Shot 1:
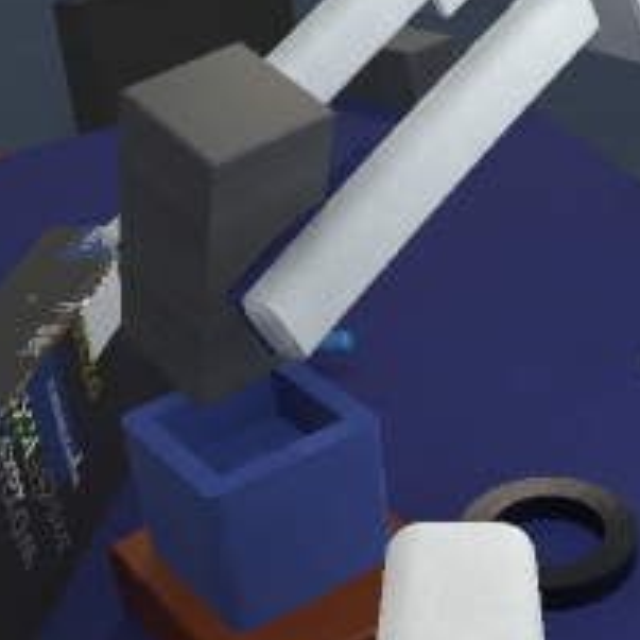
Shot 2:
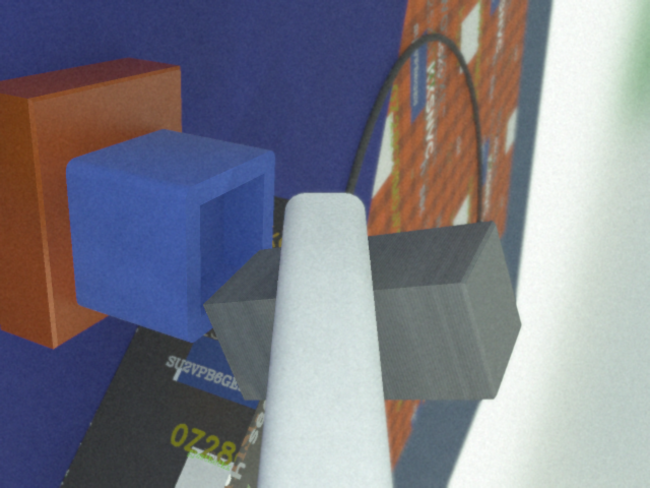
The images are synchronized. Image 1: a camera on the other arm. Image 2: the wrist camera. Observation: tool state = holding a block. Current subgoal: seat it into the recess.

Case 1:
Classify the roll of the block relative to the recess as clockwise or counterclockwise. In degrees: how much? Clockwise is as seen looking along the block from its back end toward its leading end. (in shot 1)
Counterclockwise, 8°

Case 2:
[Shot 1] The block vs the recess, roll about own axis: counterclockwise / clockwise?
Counterclockwise

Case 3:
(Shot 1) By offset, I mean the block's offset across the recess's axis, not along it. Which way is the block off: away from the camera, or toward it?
away

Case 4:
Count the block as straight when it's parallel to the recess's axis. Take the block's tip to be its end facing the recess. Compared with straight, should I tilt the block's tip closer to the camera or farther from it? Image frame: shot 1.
Closer to the camera.
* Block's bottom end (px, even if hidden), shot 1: (212, 344)
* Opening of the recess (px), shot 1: (245, 417)
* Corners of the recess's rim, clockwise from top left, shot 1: (150, 417), (269, 364), (345, 418), (219, 477)
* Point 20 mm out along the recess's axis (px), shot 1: (229, 319)
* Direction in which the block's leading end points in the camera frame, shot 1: [-0.17, 0.52, 0.84]
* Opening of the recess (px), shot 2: (233, 242)
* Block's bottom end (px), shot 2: (249, 322)
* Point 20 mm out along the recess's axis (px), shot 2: (313, 264)
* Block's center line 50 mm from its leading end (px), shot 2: (462, 308)
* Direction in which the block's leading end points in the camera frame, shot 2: [-0.86, 0.11, 0.50]
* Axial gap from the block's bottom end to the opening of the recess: 6.8 mm
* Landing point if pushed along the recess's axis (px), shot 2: (224, 314)
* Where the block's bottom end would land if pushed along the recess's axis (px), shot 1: (218, 375)
